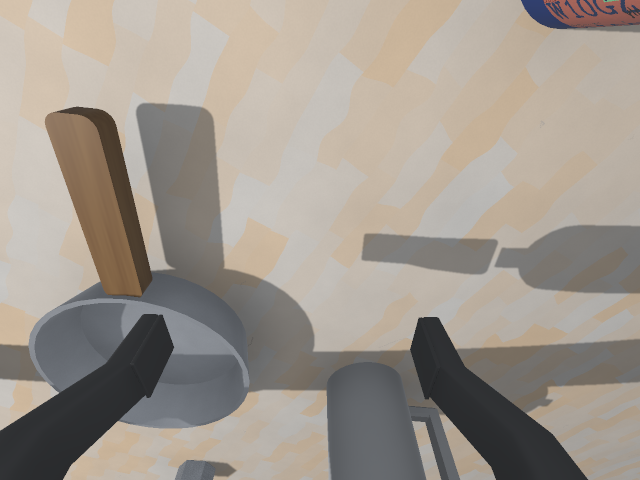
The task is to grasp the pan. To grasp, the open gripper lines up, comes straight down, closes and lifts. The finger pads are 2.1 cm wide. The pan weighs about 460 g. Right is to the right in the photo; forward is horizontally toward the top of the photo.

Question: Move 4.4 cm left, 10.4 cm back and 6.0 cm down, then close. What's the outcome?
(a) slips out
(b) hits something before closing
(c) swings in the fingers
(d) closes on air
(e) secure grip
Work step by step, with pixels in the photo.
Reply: Open fingertips: (179, 361) and (316, 362)
Their height above the table: 1.9 cm
Way in: clear.
The fingers overlap it by 1.8 cm from their tips.
Width at the pads: 0.9 cm
Once gripped, the pads press on it about 10° from head-on.
Weight: about 460 g
Center of mass: (158, 340), 7.1 cm horizontally from the middle of where it's gripped
That's more twist than the pads can resist.
Answer: c
